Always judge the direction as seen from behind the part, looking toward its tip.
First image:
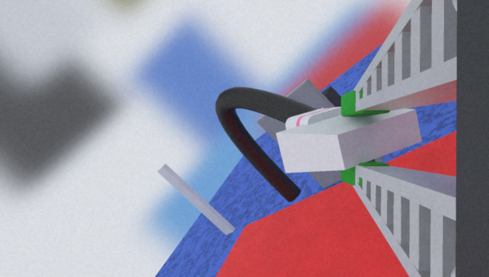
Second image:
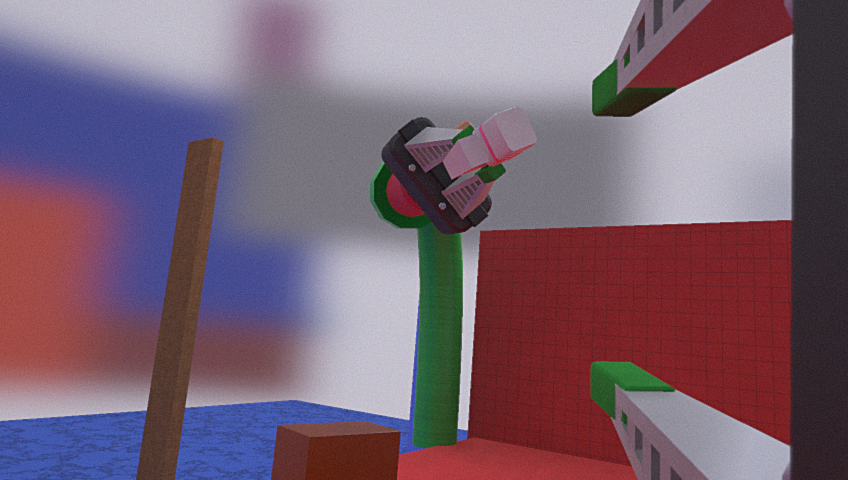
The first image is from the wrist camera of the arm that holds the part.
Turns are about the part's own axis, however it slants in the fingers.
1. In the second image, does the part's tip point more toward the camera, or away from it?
toward
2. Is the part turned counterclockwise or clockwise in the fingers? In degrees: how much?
counterclockwise, 16°
